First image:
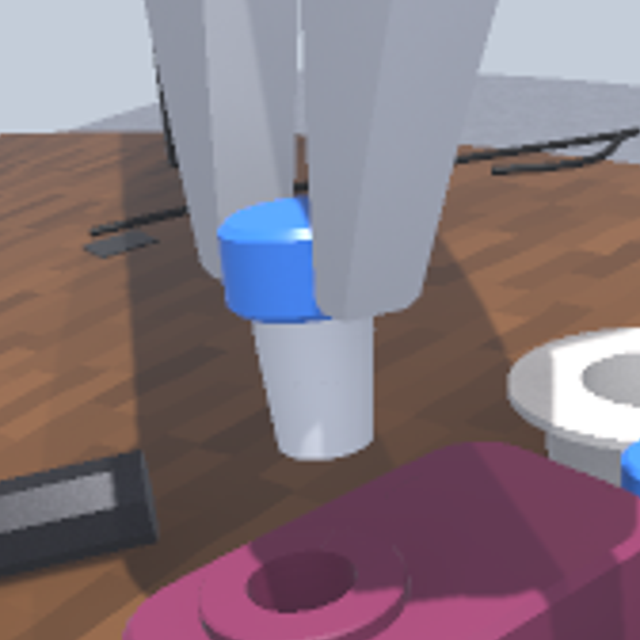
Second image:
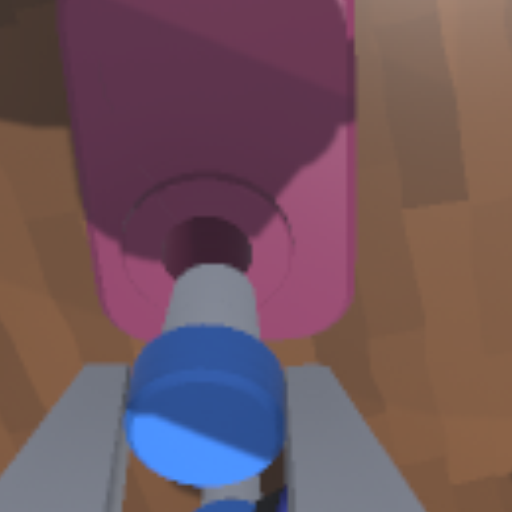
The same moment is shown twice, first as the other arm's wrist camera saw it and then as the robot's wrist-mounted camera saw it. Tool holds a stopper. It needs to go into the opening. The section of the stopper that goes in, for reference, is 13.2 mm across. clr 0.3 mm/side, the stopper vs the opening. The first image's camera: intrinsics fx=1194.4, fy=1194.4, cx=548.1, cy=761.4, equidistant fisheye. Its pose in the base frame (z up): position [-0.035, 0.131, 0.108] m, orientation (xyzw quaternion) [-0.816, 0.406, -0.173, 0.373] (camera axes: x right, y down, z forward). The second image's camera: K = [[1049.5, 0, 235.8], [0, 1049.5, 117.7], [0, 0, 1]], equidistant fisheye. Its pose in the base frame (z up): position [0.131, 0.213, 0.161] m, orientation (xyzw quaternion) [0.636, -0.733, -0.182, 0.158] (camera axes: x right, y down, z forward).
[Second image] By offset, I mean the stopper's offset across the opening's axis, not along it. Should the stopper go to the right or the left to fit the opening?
It should go to the left.
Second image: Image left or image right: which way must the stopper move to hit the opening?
Image left
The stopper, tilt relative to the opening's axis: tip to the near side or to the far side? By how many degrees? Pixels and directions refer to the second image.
2° to the far side
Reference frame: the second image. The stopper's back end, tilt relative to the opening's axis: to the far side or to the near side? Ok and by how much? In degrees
2° to the near side
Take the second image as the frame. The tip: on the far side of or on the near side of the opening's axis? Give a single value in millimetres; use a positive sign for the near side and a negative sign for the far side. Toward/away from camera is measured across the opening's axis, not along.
5
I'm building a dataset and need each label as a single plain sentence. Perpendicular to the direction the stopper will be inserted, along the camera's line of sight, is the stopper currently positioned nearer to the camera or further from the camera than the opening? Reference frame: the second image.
It is positioned nearer to the camera.
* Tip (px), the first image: [326, 439]
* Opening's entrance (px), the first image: [301, 580]
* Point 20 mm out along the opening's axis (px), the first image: [278, 433]
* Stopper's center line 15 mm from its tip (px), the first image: [313, 317]
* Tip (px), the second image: [213, 297]
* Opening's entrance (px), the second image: [206, 254]
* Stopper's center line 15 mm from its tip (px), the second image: [208, 368]
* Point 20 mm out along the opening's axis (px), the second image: [203, 339]
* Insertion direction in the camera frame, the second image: [0.00, -0.47, 0.88]
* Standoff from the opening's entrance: 18 mm
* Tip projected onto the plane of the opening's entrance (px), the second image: [215, 225]
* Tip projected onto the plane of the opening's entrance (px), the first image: [343, 567]
